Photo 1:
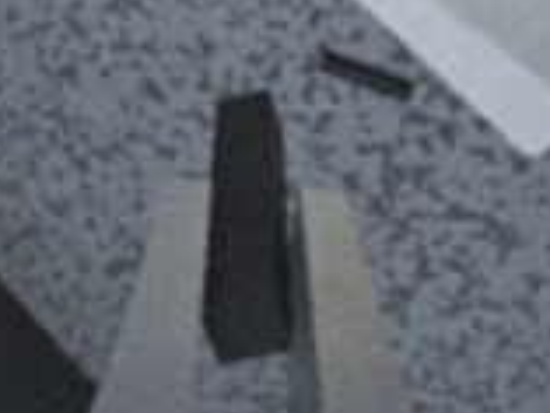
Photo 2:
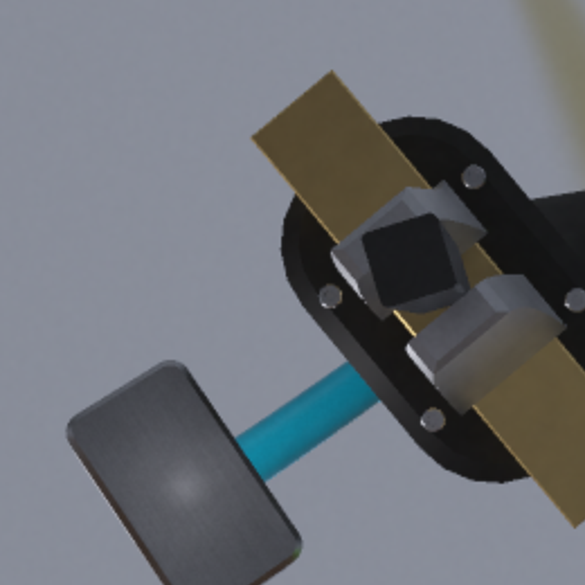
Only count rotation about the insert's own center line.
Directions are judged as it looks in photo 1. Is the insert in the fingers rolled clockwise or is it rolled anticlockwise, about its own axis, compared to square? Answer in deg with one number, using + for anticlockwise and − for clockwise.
23

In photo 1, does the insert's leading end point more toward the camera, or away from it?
away
